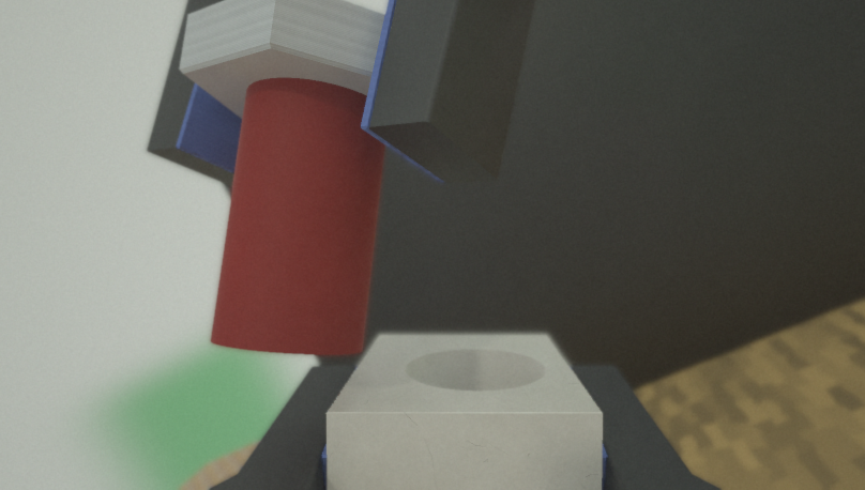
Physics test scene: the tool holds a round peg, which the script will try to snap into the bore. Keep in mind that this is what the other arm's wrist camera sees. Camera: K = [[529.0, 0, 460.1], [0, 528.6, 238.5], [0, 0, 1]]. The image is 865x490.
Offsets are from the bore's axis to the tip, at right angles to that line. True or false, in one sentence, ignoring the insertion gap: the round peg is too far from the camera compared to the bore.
False, it is not too far from the camera.

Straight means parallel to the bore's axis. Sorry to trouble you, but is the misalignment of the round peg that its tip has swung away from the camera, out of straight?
No

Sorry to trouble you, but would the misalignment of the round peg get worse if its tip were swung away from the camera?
No

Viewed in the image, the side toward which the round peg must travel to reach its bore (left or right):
Right

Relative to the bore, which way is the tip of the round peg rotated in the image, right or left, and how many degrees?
Left, 6 degrees

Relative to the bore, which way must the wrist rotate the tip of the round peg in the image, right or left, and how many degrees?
Right, 6 degrees
